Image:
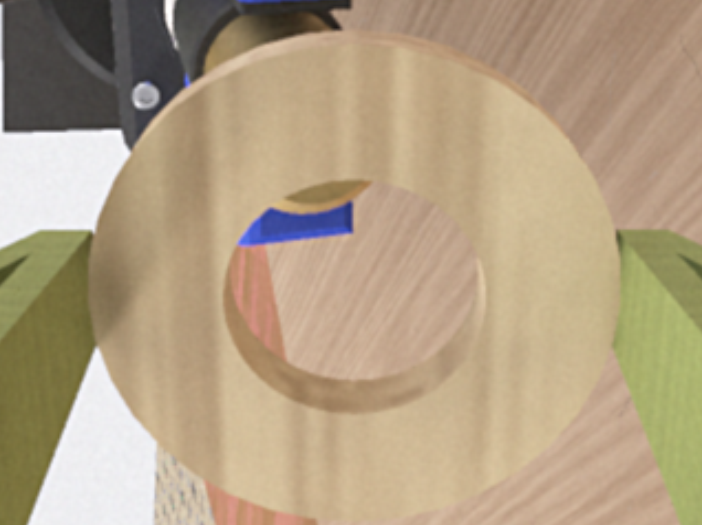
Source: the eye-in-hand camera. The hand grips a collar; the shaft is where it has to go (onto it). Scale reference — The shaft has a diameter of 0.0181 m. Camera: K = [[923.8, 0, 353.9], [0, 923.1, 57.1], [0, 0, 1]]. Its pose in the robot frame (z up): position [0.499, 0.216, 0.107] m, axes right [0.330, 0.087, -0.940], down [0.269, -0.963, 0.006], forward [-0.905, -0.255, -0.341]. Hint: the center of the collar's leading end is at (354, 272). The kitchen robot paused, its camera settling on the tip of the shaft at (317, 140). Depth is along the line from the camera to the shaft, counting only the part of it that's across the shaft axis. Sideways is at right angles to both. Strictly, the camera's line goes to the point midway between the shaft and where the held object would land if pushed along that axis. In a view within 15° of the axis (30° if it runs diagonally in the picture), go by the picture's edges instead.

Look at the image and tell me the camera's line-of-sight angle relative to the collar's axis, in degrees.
29 degrees
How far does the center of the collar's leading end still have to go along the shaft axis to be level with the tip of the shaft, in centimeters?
1.4 cm
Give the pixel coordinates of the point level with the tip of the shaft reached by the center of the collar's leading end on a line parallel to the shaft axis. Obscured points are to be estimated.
(320, 209)
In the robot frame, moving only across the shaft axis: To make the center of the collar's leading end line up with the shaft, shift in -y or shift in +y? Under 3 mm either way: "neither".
+y
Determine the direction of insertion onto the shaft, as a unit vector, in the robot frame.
[-1.00, 0.00, -0.07]
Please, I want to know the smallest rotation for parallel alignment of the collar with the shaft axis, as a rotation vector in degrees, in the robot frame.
[0, 15, 1]
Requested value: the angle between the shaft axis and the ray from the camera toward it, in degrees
25 degrees
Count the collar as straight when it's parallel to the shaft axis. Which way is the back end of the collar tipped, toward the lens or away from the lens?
Toward the lens
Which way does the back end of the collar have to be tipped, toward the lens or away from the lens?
Away from the lens
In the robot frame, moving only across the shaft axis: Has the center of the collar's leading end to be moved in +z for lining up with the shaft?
yes
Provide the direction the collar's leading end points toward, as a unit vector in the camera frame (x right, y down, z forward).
[0.00, -0.27, 0.96]
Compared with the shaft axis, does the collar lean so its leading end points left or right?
right
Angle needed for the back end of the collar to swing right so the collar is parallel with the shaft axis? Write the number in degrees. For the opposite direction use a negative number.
13
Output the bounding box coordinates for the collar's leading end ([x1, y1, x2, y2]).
[103, 31, 605, 480]
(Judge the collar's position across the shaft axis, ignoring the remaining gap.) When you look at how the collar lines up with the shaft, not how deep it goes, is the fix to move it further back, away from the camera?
No
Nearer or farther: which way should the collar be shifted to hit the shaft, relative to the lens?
Nearer
